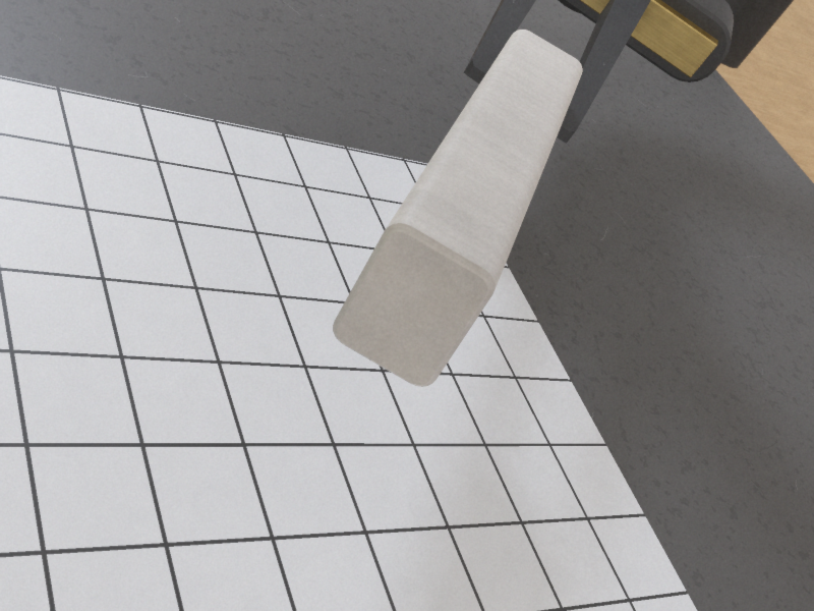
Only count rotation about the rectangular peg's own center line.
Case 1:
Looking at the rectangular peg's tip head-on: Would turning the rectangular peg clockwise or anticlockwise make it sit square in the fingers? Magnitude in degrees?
4° clockwise
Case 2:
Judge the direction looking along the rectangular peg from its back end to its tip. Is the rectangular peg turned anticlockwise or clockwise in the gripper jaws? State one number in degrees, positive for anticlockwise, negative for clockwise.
-4
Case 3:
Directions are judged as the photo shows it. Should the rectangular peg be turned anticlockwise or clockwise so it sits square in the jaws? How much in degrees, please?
4° clockwise
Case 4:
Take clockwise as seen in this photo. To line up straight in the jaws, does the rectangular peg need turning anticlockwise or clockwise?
clockwise
